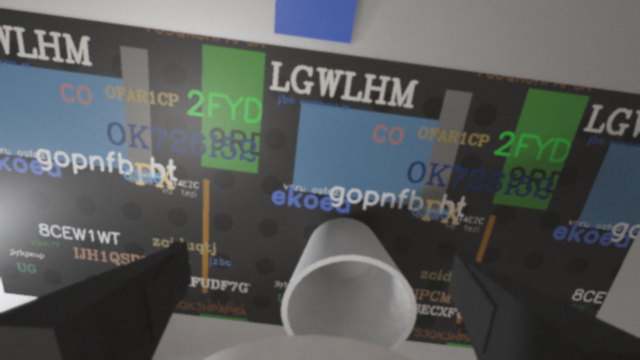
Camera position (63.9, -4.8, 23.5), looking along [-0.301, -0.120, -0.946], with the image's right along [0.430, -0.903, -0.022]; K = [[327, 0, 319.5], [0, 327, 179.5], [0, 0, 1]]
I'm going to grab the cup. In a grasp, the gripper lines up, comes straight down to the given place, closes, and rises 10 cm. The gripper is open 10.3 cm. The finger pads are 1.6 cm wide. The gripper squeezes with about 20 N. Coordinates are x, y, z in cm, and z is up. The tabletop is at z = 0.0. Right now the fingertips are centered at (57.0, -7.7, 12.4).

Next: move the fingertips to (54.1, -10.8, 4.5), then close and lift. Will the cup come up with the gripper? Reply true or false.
true

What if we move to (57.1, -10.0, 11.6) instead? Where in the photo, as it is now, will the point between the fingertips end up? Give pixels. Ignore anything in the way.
(369, 275)

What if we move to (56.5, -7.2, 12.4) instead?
(302, 273)

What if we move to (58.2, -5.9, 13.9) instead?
(285, 244)

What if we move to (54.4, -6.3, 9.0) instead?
(274, 257)

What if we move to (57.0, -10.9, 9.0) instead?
(378, 252)

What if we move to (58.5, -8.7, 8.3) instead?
(352, 204)

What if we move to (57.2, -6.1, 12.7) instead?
(283, 251)

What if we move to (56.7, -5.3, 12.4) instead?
(259, 249)
